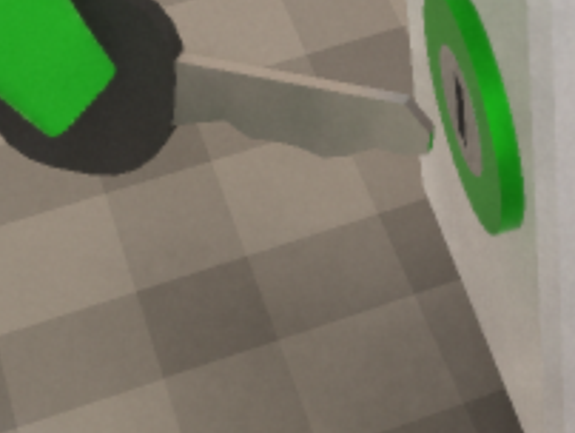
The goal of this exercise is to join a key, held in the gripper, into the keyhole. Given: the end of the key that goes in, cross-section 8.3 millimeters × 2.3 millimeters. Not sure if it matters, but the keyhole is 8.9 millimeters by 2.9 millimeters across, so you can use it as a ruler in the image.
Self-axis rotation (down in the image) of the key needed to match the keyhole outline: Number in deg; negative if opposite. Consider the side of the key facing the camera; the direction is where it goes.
20
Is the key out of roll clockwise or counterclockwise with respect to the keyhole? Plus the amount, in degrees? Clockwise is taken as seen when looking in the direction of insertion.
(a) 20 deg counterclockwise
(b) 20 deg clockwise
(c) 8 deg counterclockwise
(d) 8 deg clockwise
a
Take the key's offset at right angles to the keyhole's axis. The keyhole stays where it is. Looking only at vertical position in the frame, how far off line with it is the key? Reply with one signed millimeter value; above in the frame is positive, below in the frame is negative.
-2.2 mm
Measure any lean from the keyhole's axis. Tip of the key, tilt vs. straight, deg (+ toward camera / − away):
20°
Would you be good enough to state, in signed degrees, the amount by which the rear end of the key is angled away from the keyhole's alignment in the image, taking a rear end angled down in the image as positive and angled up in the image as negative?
-25°
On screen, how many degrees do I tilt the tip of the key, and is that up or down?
25°, up
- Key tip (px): (431, 140)
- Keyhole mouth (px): (460, 110)
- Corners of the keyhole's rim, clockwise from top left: (454, 70), (463, 89), (467, 149), (458, 130)
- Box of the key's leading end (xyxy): [427, 125, 434, 156]
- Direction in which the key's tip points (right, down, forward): [0.98, 0.16, -0.13]
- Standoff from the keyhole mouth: 3.5 mm
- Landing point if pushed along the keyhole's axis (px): (463, 131)
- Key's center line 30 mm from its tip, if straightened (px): (147, 219)
